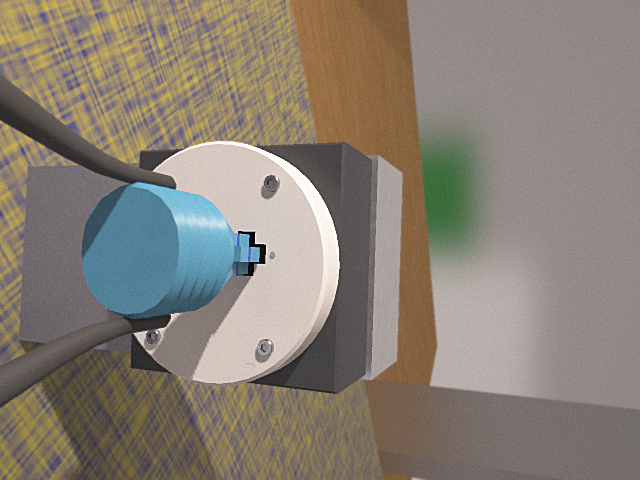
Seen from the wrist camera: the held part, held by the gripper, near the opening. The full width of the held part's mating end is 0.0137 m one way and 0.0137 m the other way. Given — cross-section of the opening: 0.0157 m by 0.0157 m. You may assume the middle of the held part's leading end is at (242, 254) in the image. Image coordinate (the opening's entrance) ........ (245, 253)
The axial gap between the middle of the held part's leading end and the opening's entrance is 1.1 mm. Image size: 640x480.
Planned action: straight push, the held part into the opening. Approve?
Yes. It's lined up and straight, so guide it straight in.

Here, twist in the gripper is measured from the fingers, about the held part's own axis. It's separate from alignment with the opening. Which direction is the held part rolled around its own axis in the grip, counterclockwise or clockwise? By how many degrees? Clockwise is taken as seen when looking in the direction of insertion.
0°
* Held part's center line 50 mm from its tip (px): (151, 250)
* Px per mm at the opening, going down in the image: 2.8
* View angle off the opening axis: 28°
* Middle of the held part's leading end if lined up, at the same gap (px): (244, 253)
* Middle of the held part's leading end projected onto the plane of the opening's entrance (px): (244, 254)
